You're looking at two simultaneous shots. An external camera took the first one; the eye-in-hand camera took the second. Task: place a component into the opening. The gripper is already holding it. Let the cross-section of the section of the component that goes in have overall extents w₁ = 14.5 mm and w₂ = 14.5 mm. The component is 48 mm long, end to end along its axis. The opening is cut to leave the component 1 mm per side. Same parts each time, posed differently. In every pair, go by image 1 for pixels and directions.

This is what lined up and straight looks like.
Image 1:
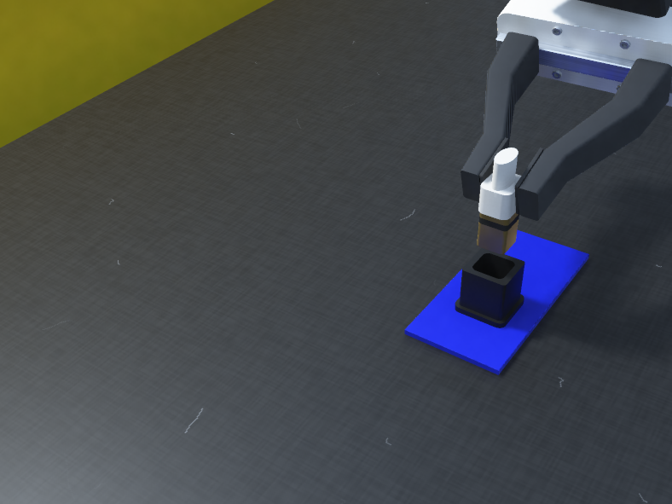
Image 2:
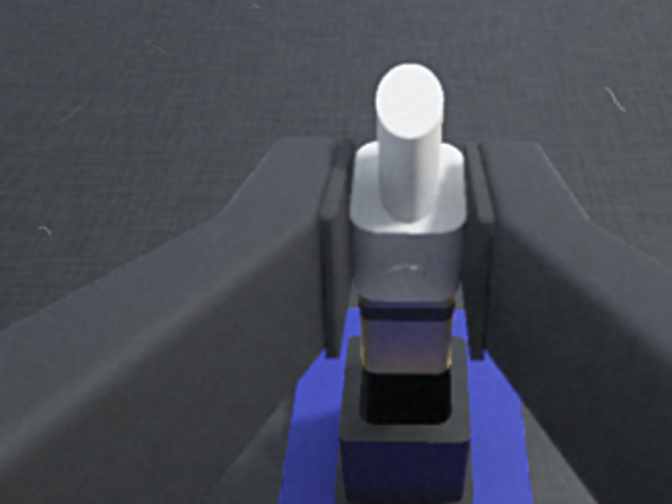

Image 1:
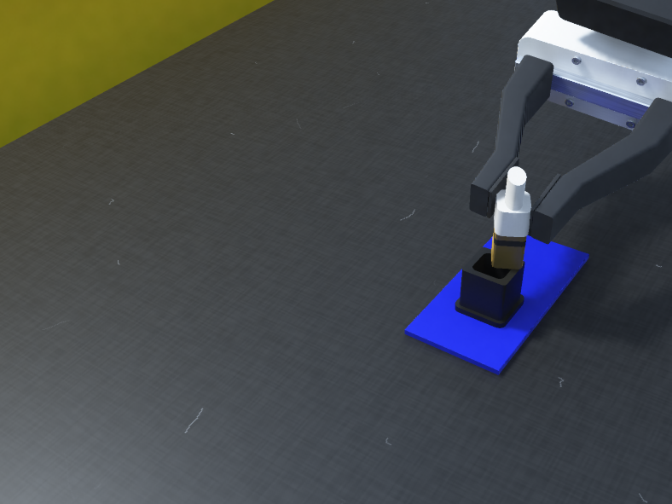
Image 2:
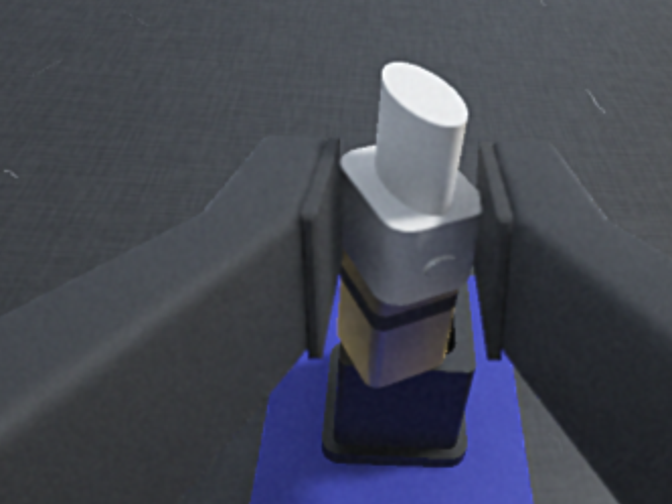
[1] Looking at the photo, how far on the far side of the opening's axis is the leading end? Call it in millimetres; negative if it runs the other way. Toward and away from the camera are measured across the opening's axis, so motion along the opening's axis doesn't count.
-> 5.6
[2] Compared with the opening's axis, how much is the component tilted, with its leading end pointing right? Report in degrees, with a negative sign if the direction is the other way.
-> 0
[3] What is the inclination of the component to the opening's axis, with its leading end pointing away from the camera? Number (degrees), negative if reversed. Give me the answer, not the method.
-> 0
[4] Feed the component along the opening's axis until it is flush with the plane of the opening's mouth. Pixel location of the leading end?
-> (506, 260)
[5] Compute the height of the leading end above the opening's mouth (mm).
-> 0.2 mm

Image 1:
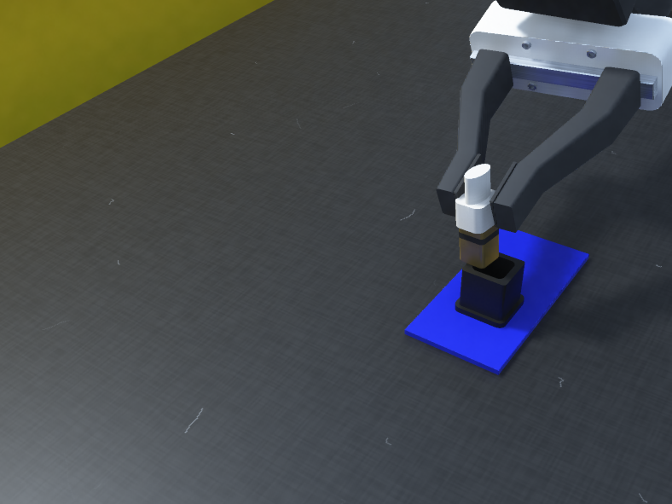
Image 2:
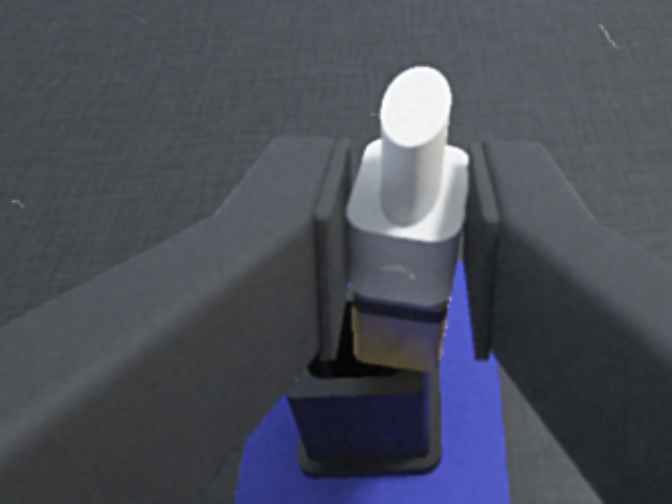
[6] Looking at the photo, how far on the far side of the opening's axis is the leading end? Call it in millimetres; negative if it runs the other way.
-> 3.3
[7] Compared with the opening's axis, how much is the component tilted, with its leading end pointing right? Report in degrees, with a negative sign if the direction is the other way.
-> 6
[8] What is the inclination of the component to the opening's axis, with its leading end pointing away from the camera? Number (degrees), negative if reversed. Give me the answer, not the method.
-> -3
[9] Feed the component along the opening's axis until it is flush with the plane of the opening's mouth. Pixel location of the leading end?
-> (479, 260)
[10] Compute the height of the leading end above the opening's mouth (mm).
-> 1.0 mm

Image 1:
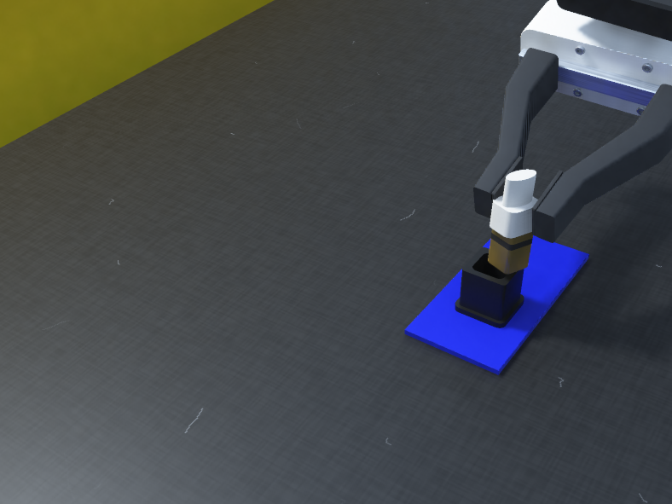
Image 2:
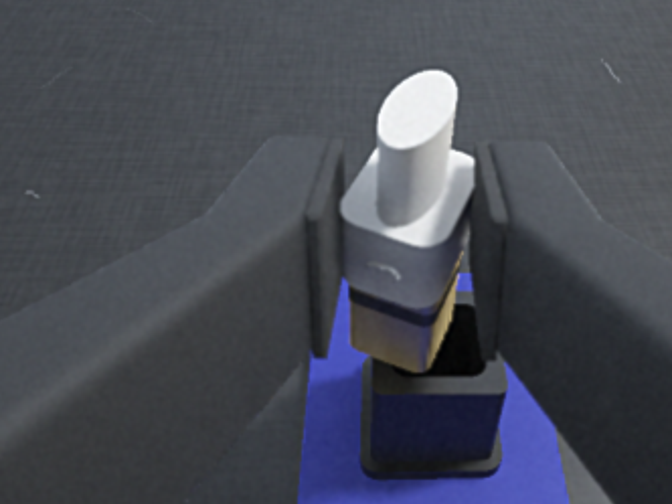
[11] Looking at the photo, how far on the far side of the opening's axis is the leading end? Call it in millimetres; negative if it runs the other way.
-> -1.7
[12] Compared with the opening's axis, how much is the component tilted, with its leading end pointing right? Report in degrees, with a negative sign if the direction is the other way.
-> -1
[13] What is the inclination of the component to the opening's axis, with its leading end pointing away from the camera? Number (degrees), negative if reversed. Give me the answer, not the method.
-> -4
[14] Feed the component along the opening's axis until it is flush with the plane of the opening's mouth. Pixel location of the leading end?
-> (506, 269)
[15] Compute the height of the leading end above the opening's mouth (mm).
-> 3.3 mm

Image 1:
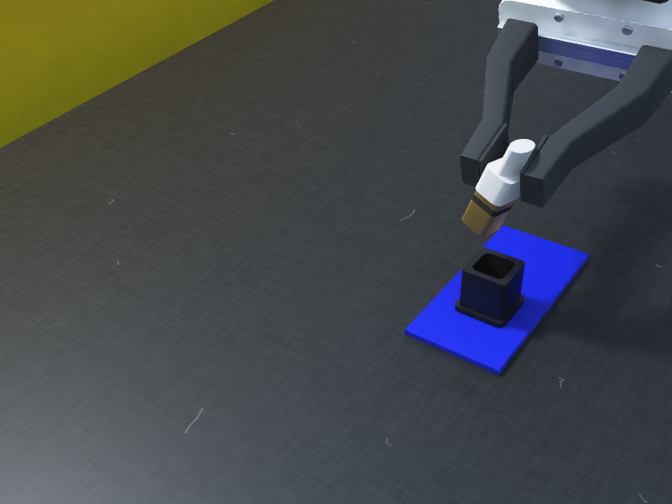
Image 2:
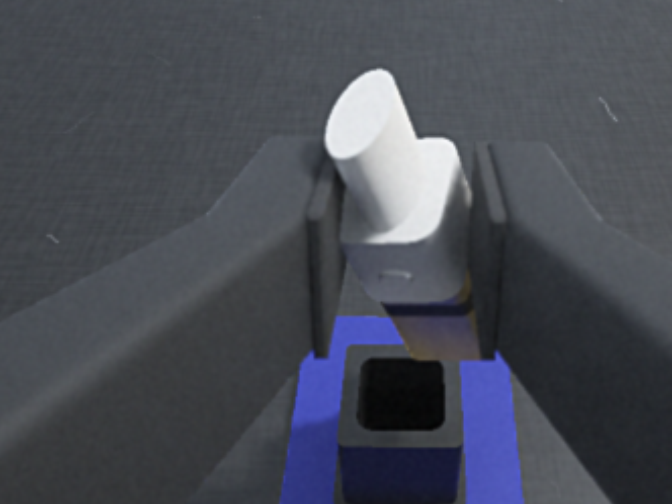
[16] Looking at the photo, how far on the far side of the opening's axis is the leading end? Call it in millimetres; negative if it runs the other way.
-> 3.9
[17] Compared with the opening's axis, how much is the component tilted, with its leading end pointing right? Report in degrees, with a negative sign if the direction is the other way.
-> -18
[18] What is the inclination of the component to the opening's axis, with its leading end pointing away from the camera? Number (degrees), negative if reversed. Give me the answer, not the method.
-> 3
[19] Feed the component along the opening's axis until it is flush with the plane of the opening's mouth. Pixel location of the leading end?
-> (476, 259)
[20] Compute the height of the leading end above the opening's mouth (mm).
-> 20.4 mm

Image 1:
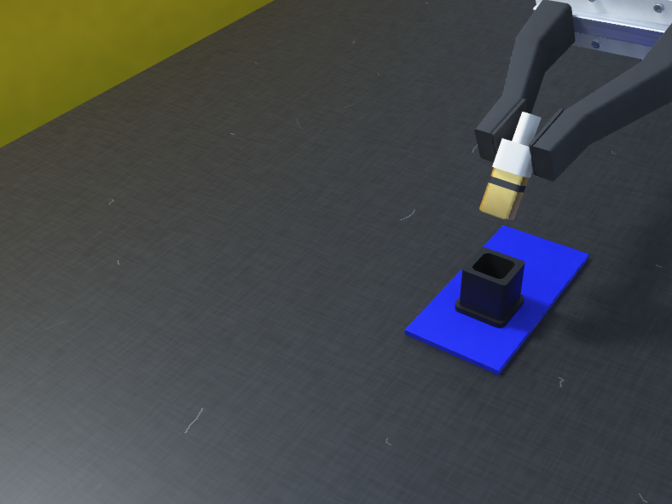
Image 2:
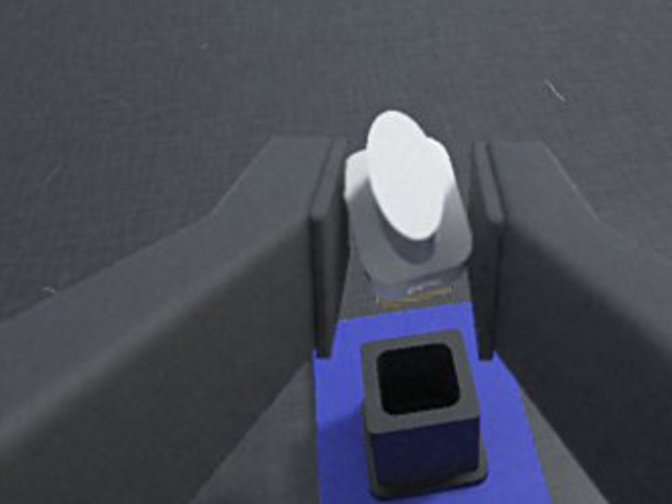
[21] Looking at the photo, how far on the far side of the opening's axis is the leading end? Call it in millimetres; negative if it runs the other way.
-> -2.9
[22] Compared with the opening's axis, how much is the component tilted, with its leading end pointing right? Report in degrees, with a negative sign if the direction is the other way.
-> -13
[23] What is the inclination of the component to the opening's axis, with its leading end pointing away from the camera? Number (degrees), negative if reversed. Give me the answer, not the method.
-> -28
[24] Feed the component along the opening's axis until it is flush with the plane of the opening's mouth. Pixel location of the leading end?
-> (490, 268)
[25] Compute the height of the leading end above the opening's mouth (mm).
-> 31.3 mm
